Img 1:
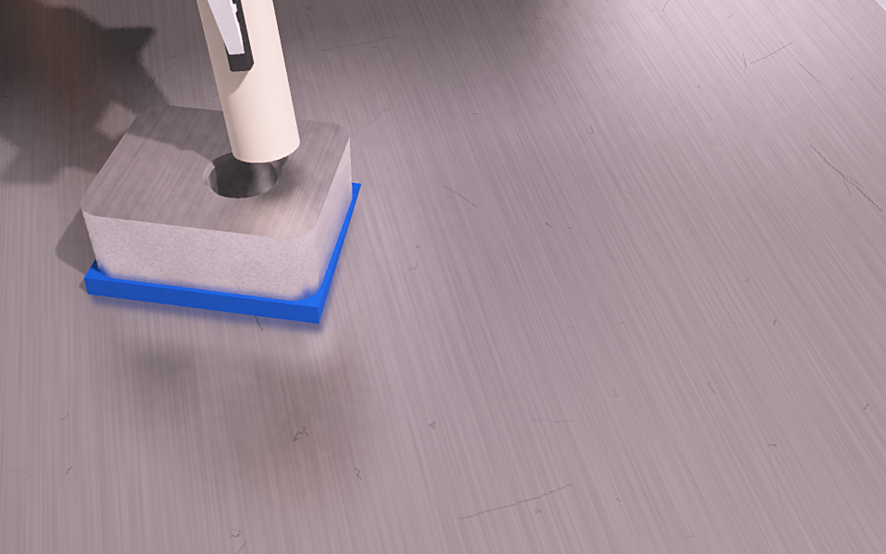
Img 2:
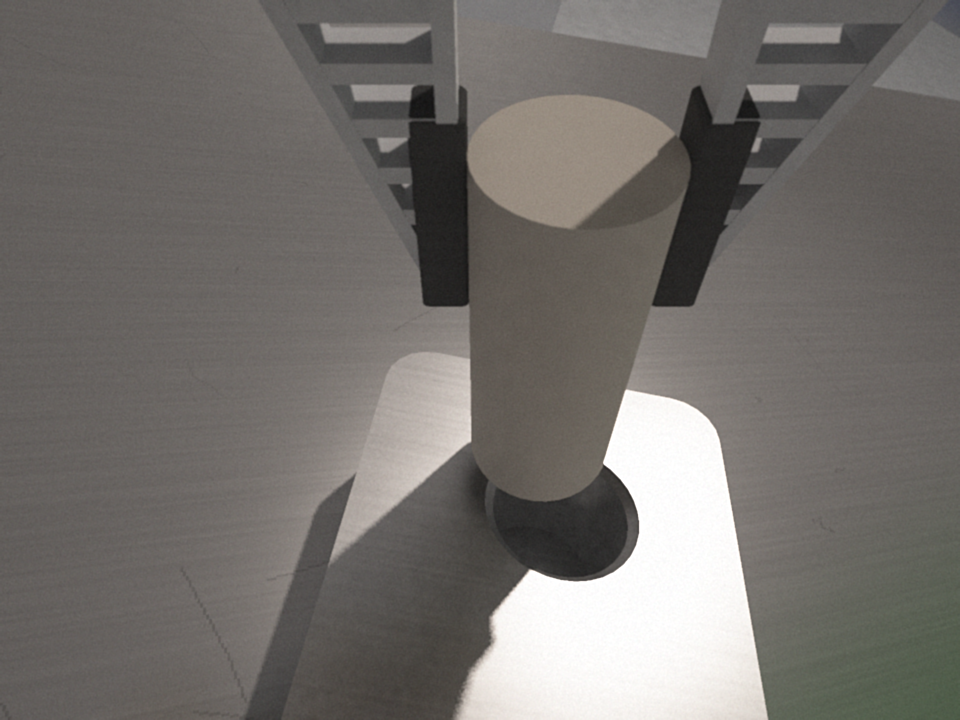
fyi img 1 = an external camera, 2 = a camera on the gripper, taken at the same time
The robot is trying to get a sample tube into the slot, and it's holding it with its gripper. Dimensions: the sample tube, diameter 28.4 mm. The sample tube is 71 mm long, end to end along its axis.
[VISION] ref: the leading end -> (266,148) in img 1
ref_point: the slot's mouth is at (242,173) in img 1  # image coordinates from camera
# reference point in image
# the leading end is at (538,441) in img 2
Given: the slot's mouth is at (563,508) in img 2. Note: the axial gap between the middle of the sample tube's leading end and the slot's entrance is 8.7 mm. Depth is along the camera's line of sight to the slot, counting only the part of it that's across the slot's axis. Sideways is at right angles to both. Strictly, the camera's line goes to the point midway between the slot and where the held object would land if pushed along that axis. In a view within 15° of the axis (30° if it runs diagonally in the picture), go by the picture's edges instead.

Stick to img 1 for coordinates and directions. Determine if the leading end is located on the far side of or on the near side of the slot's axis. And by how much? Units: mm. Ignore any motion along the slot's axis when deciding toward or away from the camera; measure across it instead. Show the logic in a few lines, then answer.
Img 1: leading end at (266,148), slot at (242,173)
Img 2: leading end at (538,441), slot at (563,508)
Let g be the gap along the axis, d the offset away from img 1's camera, and s the offset to the right in img 1
s ≈ 11.4 mm
In img 1 it looks 9.2 mm out along the axis: 0.8 g + 0.6 d - 0.01 s = 9.2
In img 2 it looks 10.3 mm out along the axis: 0.59 g - 0.51 d + 0.63 s = 10.3
Solving: g = 8.7 mm, d = 3.9 mm
Answer: 3.9 mm to the far side
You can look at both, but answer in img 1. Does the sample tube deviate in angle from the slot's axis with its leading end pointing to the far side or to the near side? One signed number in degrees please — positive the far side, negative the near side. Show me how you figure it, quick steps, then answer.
If it were straight, the sample tube would be seen about 55° from end-on
It's seen about 65° from end-on
Its tail end leans 65 - 55 = 10° to the far side, so its leading end points to the near side
Answer: -10
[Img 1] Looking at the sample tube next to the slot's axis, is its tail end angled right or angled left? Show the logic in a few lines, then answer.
Leading end at (266,148)
30 mm back along its center line: (252,82)
If it were straight, that would be at (259,87)
The difference has a component of 6.2 px left
At about 2.51 px/mm, that's 6.2 / 2.51 = 2.5 mm
Its tail end leans asin(2.5 / 30) = 5° that way, so its leading end points right
Answer: Left
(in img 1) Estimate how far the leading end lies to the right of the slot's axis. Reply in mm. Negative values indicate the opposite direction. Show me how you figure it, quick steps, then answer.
Leading end at (266,148), slot at (242,173)
Gap along the axis ≈ 8.7 mm
Pushed straight in, it lands at (268,165)
Its miss has a component of 27.0 px right
Scale that way ≈ 2.38 px/mm
Offset = 27.0 / 2.38 = 11.3 mm
Answer: 11.3
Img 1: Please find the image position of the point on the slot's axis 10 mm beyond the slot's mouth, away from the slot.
(239,154)
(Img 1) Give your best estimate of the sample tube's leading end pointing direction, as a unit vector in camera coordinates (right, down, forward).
[0.10, 0.83, 0.55]
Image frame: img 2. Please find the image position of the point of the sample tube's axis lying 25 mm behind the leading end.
(548,370)
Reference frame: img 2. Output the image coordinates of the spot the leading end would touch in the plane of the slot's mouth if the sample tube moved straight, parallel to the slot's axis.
(529,466)
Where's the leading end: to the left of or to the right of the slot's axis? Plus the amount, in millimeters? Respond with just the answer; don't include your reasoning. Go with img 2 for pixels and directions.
9.8 mm left
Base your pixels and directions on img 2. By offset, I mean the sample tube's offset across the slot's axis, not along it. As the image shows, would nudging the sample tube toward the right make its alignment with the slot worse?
No
